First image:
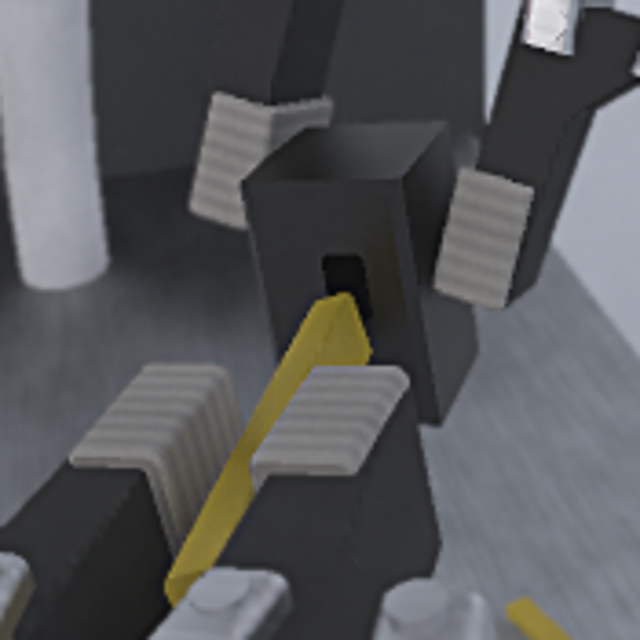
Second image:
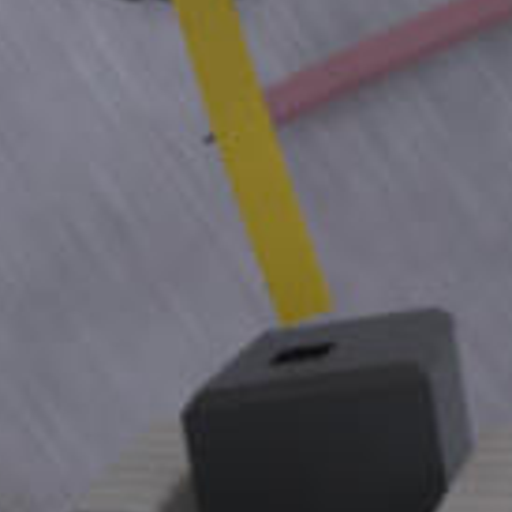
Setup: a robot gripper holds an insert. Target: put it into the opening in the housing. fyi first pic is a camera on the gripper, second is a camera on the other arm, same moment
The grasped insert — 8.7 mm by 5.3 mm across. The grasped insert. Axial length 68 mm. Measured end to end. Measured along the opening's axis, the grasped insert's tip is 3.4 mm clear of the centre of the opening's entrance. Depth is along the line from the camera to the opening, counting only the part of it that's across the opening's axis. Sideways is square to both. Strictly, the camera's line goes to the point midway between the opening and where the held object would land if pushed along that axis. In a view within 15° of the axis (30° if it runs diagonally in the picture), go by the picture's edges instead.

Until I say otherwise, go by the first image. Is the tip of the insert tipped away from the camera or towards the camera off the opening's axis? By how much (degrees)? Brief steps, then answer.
Tip at (342, 329)
10 mm back along its center line: (328, 358)
If it were straight, that would be at (315, 368)
The difference has a component of 14.7 px towards the camera
At about 6.86 px/mm, that's 14.7 / 6.86 = 2.1 mm
Its rear end leans asin(2.1 / 10) = 12° that way, so its tip points away from the camera
Answer: away, 12°
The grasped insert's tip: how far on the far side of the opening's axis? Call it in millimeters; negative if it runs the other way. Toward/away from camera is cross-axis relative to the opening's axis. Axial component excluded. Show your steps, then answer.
The first image: tip at (342, 329), opening at (347, 287)
The second image: tip at (305, 309), opening at (302, 353)
Let g be the gap along the axis, d the offset away from the first image's camera, and s the offset to the right in the first image
s ≈ 2.5 mm
In the first image it looks 4.4 mm out along the axis: 0.54 g + 0.84 d - 0.01 s = 4.4
In the second image it looks 4.0 mm out along the axis: 0.99 g + 0.09 d + 0.11 s = 4.0
Solving: g = 3.5 mm, d = 3.0 mm
Answer: 3.0
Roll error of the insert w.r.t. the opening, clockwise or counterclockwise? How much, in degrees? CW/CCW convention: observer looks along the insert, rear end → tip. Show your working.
Across its tip, its midline runs from (322, 335) to (361, 323)
Matched to the opening, that would run from (321, 331) to (362, 327)
So it's rolled about 11° counterclockwise
Answer: counterclockwise, 11°
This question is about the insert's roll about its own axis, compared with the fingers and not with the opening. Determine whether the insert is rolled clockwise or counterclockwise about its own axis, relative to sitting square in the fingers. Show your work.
Across its tip, its midline runs from (322, 335) to (361, 323)
Square in the fingers, that would run from (321, 330) to (362, 327)
So it's rolled about 12° counterclockwise
Answer: counterclockwise
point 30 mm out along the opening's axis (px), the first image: (258, 410)
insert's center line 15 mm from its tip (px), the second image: (252, 158)
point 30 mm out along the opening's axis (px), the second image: (261, 22)
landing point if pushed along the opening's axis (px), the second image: (311, 346)
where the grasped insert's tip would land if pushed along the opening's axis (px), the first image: (351, 316)
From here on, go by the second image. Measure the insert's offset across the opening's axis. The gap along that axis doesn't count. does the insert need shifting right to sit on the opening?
no
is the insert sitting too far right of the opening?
yes
